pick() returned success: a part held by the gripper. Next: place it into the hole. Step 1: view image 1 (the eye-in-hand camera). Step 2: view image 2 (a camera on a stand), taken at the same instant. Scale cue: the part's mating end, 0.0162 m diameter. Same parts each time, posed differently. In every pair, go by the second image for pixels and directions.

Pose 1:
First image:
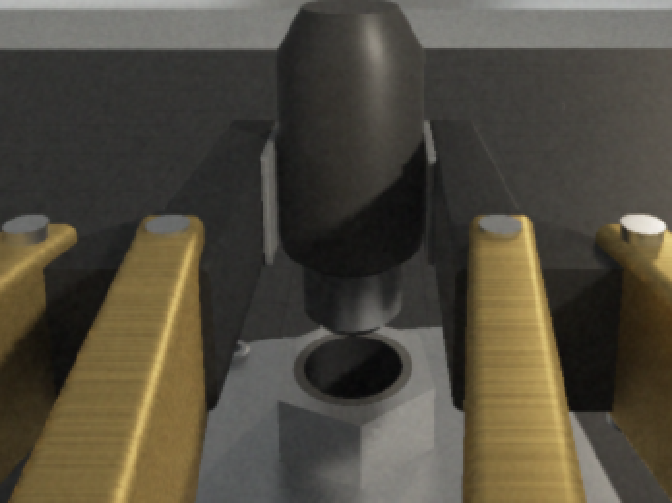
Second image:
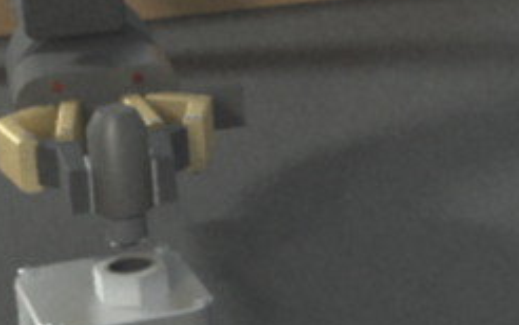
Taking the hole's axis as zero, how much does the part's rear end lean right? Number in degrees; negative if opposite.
0
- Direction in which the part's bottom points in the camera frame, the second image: [0.07, 0.98, 0.21]
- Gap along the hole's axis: 9 mm

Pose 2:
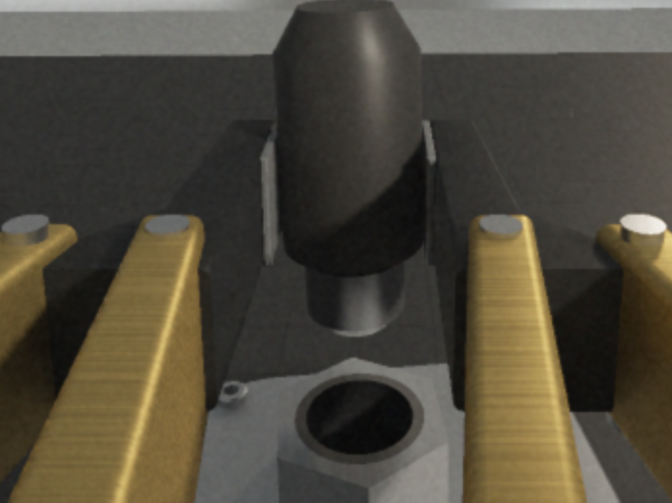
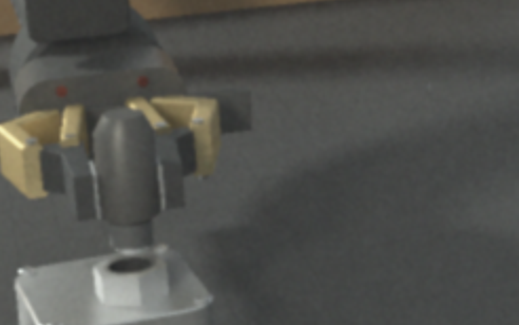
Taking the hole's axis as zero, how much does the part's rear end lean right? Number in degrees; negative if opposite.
1
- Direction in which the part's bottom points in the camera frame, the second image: [0.04, 0.98, 0.21]
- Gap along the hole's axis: 10 mm
